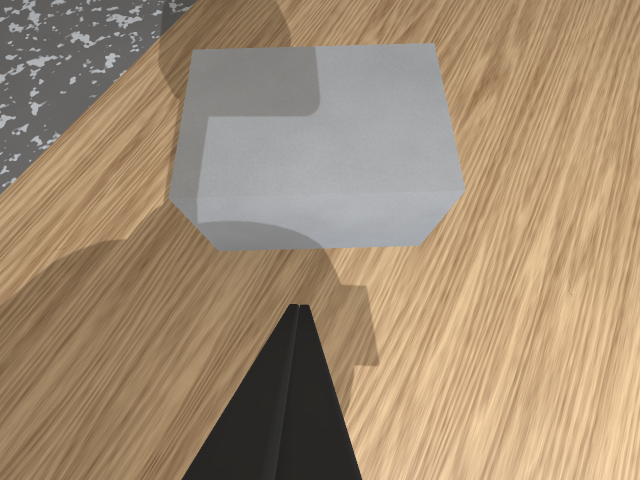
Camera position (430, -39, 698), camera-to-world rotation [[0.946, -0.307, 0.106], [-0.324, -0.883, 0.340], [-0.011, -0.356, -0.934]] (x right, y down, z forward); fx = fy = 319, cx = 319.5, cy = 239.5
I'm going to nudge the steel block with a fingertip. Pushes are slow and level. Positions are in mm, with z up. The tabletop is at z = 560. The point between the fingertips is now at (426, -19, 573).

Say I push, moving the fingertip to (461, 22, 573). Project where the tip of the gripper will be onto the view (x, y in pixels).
(345, 197)

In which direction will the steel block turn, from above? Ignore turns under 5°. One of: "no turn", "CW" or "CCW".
CCW
